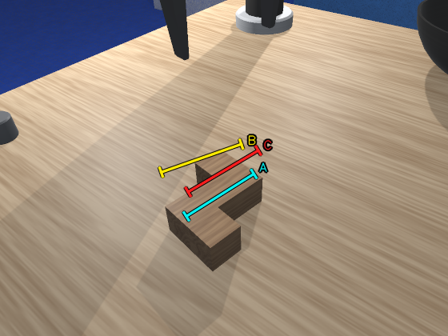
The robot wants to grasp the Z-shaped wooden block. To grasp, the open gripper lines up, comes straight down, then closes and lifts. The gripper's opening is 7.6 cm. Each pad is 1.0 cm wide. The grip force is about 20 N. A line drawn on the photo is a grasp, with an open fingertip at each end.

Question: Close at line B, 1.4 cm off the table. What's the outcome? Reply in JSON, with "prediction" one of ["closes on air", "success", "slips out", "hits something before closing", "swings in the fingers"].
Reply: {"prediction": "closes on air"}
